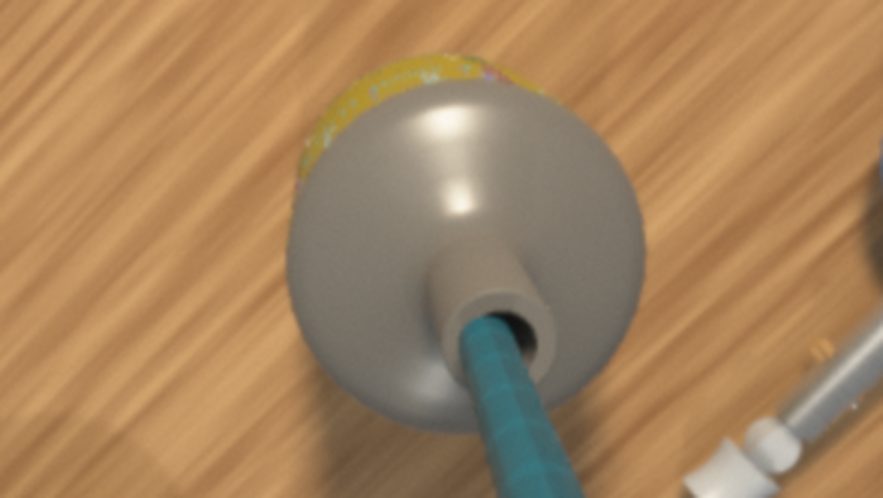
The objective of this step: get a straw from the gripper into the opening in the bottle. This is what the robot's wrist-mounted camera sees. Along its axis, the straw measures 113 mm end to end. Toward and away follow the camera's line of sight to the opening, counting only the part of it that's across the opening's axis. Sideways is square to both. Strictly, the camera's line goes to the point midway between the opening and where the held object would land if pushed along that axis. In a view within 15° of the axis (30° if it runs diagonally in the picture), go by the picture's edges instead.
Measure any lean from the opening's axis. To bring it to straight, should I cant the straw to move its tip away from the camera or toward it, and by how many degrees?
Tip toward the camera, 4°
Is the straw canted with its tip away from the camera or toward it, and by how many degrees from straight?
Tip away from the camera, 4°
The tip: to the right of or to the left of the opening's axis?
Left
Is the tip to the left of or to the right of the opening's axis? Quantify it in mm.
2 mm left
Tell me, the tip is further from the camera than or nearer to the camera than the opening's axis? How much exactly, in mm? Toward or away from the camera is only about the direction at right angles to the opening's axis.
2 mm nearer
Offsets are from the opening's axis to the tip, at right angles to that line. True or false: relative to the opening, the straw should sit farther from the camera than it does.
True
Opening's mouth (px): [500, 345]
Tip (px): [485, 344]
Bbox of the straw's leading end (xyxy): [457, 316, 513, 371]
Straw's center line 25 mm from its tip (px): [504, 399]
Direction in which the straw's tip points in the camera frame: [0.00, -0.25, 0.97]
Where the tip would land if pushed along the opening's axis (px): [483, 339]
